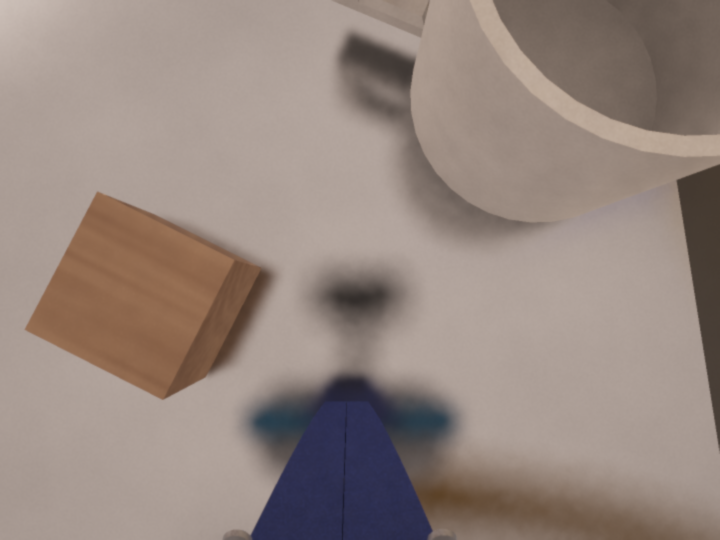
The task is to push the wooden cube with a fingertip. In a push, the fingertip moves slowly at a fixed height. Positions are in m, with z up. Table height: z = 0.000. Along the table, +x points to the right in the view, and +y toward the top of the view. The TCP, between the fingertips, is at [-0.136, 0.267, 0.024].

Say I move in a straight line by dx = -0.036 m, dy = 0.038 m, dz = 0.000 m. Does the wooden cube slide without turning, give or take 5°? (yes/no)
no

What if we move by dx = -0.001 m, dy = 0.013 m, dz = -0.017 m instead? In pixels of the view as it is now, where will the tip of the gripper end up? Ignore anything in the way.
[345, 353]

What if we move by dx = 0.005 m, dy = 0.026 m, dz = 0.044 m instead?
[370, 315]
